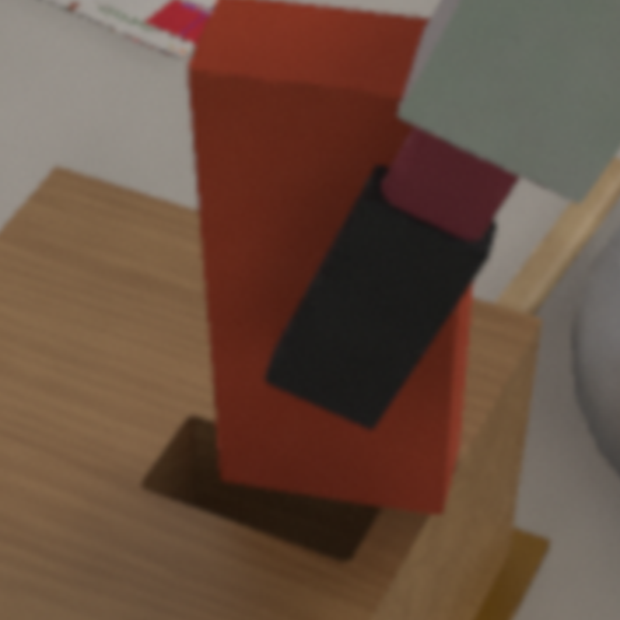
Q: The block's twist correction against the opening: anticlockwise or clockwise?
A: The twist correction is clockwise.
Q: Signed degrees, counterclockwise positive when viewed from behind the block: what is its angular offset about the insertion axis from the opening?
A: +13
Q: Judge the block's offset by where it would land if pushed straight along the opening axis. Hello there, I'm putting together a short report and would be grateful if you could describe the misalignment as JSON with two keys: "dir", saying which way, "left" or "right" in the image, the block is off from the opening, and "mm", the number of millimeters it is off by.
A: {"dir": "right", "mm": 11.4}
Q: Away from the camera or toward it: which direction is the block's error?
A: Away from the camera.
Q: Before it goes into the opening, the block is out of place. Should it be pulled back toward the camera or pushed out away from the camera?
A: Pulled back
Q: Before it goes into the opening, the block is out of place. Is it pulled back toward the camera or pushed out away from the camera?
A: Pushed out
